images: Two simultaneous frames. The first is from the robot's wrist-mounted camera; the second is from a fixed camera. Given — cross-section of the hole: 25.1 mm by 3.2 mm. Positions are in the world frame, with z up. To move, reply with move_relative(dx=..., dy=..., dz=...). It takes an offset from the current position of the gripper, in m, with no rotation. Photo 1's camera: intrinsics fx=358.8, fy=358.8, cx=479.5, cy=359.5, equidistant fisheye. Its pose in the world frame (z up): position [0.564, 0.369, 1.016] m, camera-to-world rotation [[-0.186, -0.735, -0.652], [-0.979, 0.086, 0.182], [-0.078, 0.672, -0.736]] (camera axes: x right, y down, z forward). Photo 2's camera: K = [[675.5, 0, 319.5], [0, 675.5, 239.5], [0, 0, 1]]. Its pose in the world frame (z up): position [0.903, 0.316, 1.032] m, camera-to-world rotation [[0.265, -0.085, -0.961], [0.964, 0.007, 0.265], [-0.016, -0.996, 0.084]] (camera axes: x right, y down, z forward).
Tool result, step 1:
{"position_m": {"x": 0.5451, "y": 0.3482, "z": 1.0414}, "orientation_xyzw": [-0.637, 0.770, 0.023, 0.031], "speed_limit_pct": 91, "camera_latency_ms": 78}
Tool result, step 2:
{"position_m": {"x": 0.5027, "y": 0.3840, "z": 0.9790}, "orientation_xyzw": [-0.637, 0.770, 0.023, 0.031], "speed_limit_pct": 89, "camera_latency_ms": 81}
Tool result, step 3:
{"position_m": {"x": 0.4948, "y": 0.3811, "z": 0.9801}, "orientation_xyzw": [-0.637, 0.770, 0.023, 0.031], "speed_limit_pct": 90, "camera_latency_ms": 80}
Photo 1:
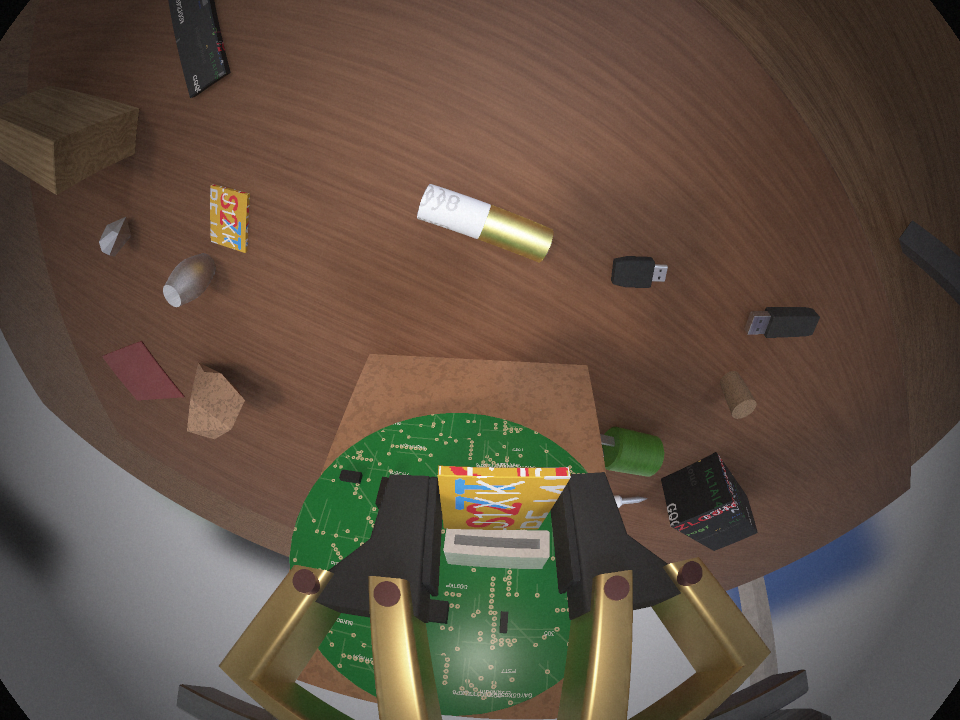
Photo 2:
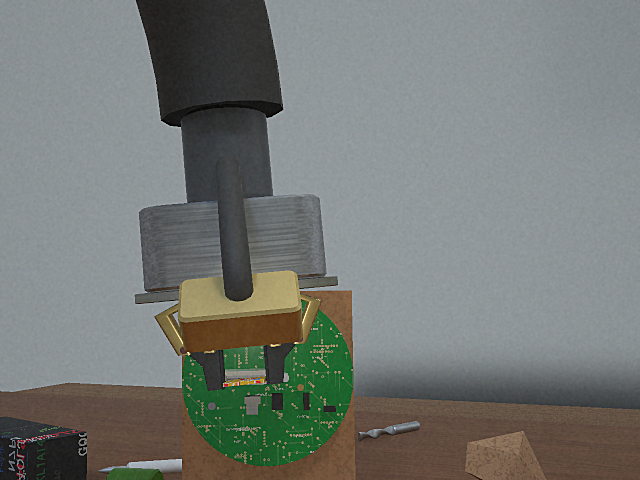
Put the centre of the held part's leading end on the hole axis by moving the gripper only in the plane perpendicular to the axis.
move_relative(dx=-0.0004, dy=-0.0021, dz=-0.0006)
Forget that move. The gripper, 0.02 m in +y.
move_relative(dx=0.0000, dy=0.0200, dz=0.0000)
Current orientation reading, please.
[-0.637, 0.770, 0.023, 0.031]
